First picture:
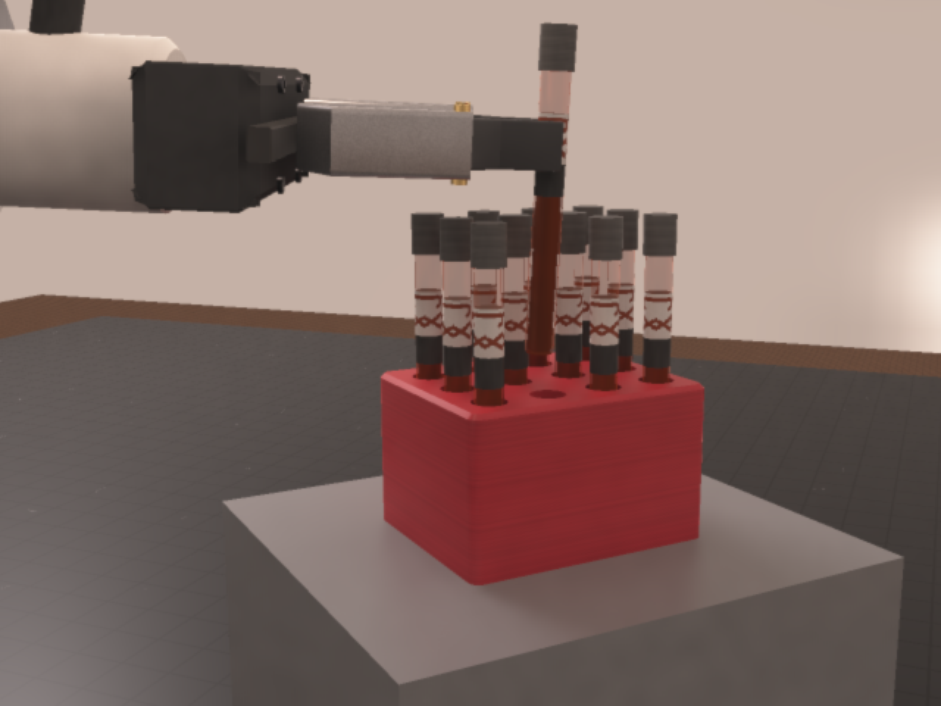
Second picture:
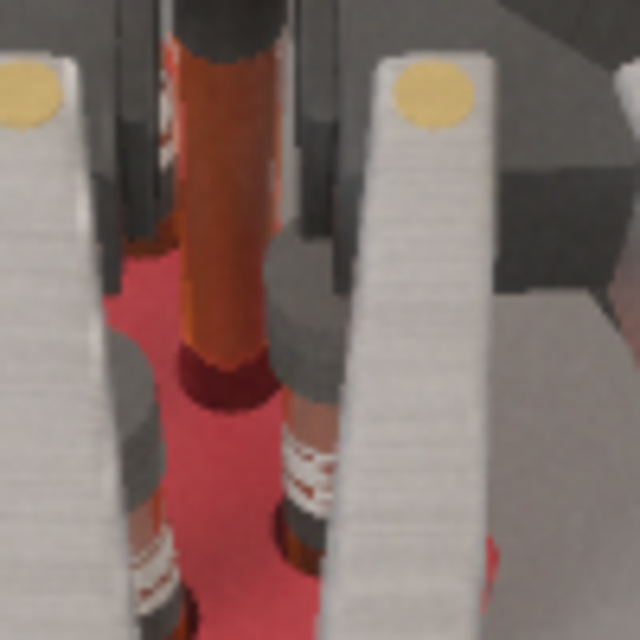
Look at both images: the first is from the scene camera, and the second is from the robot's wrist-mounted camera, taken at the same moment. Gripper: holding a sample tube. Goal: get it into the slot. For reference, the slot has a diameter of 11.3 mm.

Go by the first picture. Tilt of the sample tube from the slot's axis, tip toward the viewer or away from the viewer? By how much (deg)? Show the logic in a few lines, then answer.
If it were straight, the sample tube would be seen about 79° from end-on
It's seen about 77° from end-on
Its tail end leans 79 - 77 = 2° toward the viewer, so its tip points away from the viewer
Answer: away, 2°
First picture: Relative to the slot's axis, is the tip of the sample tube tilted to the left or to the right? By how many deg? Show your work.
Tip at x=539, y=352
50 mm back along its center line: x=549, y=185
If it were straight, that would be at x=540, y=185
The difference has a component of 9.2 px to the right
At about 3.43 px/mm, that's 9.2 / 3.43 = 2.7 mm
Its tail end leans asin(2.7 / 50) = 3° that way, so its tip points to the left
Answer: left, 3°
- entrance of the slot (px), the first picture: x=547, y=394
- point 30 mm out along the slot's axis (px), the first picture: x=548, y=296
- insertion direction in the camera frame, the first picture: [0.01, 0.98, 0.20]
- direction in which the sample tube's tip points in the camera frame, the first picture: [-0.05, 0.97, 0.23]
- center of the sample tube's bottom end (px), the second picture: x=228, y=331
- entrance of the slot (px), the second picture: x=231, y=364
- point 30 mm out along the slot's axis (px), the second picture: x=218, y=216
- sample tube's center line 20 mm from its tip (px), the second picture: x=228, y=216
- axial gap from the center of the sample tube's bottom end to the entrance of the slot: 13.0 mm
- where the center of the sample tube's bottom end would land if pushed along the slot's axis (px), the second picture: x=233, y=388
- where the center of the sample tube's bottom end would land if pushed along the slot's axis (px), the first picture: x=538, y=394
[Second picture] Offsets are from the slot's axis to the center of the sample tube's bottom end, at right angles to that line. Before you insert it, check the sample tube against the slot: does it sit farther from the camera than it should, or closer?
Closer
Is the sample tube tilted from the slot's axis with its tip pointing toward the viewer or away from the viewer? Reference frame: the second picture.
toward
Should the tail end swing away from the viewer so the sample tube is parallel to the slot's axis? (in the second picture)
no
